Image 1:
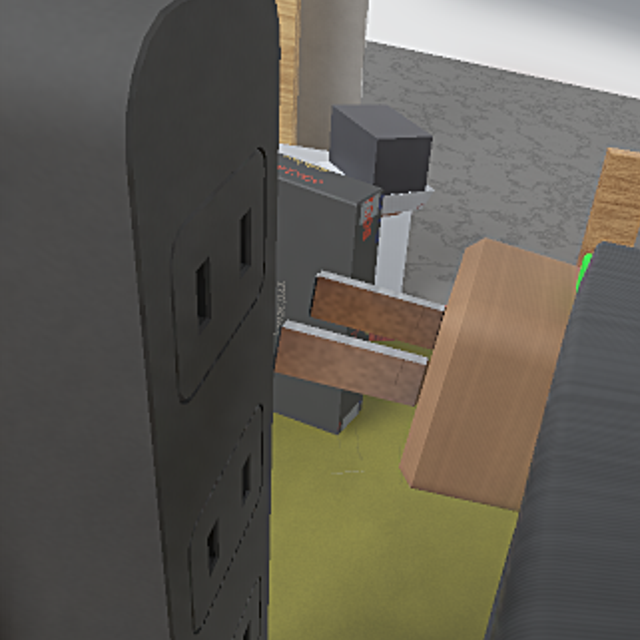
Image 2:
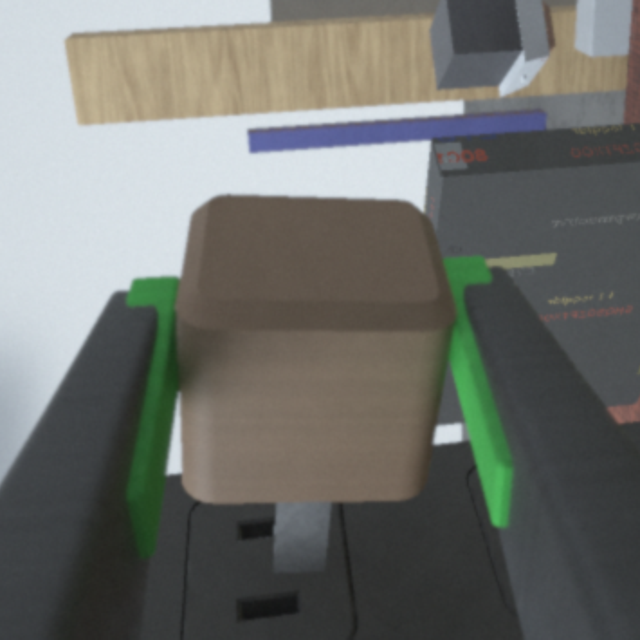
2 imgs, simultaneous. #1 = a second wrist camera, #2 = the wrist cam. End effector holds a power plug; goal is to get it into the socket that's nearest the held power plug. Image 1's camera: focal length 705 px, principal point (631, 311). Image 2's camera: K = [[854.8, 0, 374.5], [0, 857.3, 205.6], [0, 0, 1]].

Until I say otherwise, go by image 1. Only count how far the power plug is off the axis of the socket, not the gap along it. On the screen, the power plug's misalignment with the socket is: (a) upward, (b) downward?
(b) downward
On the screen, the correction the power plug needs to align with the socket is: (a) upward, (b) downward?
(a) upward
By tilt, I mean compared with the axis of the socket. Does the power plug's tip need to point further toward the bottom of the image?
Yes
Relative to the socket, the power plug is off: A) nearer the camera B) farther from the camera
B
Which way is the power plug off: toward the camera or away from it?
Away from the camera, 2 mm.
